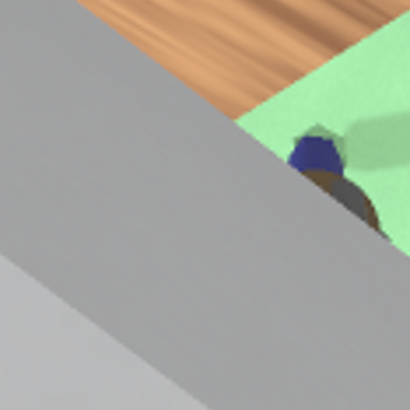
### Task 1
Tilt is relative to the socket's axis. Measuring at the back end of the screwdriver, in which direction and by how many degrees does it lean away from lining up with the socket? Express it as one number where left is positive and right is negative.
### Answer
-5°
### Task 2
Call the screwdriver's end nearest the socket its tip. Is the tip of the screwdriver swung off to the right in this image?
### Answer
No.
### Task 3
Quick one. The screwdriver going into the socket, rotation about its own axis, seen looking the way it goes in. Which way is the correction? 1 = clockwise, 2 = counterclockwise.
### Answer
1
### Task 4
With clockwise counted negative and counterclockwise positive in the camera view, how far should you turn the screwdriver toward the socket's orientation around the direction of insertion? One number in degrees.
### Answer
-19°
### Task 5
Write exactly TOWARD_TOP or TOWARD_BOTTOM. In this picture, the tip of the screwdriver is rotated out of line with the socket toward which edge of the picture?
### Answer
TOWARD_TOP
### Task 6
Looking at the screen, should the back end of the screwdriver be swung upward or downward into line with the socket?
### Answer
upward
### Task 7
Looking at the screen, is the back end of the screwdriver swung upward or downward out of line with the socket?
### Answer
downward
